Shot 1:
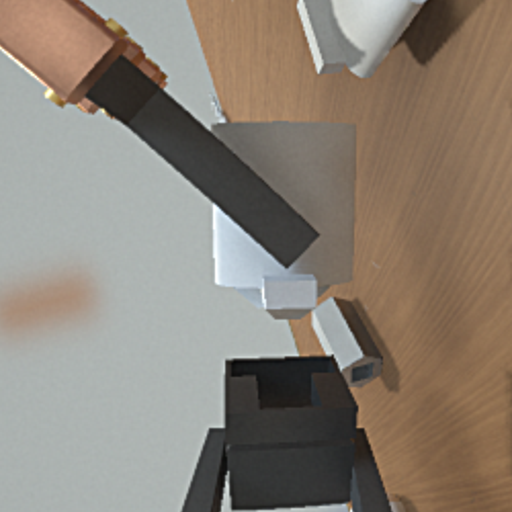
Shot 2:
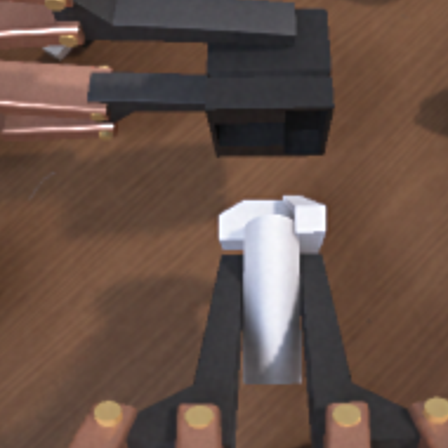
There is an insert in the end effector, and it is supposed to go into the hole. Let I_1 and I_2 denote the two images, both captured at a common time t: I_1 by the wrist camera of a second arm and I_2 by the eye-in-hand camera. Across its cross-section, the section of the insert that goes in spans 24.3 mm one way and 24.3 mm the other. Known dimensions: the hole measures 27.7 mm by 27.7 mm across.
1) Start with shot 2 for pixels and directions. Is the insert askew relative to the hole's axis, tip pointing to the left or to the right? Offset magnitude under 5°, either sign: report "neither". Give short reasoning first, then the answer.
Tip at [270, 203]
30 mm back along its center line: [272, 324]
If it were straight, that would be at [272, 324]
The difference has a component of 0.0 px to the left
At about 4.27 px/mm, that's 0.0 / 4.27 = 0.0 mm
Its rear end leans asin(0.0 / 30) = 0° that way
Answer: neither
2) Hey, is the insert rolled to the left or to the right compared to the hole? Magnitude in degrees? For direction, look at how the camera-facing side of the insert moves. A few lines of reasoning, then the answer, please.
Across its tip, its midline runs from [244, 203] to [296, 203]
Matched to the hole, that would run from [244, 203] to [296, 203]
So it's rolled about 0°
Answer: 0°
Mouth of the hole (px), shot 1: [285, 381]
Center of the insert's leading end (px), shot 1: [285, 310]
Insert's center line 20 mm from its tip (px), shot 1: [284, 227]
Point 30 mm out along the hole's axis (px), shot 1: [285, 264]
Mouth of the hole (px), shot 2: [270, 134]
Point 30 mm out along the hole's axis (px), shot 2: [271, 248]
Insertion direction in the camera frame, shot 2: [-0.01, -0.92, 0.40]
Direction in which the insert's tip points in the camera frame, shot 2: [-0.01, -0.92, 0.40]
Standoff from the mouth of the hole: 18.7 mm
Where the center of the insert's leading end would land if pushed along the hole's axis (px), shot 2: [270, 134]
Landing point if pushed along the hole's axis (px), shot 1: [285, 381]
